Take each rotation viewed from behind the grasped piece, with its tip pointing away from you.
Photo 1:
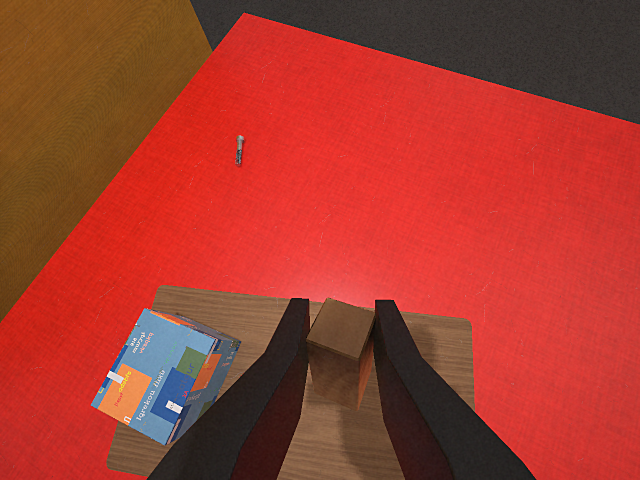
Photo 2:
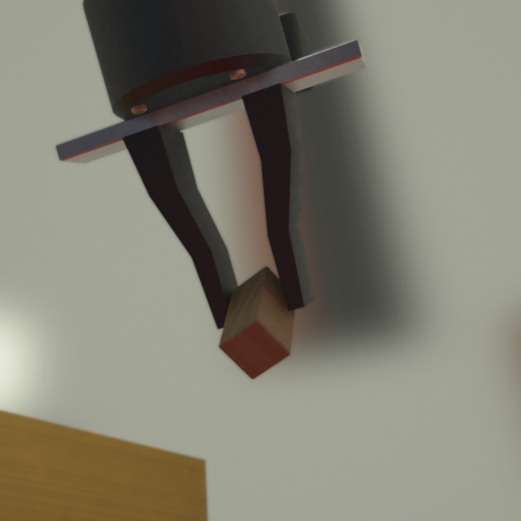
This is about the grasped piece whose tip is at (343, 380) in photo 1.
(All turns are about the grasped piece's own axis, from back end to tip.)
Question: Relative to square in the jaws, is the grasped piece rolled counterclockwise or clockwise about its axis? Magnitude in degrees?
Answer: 20.9° clockwise

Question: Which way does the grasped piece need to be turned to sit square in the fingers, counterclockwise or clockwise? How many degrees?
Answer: 20.9° counterclockwise

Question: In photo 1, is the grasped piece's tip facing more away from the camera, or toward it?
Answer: away
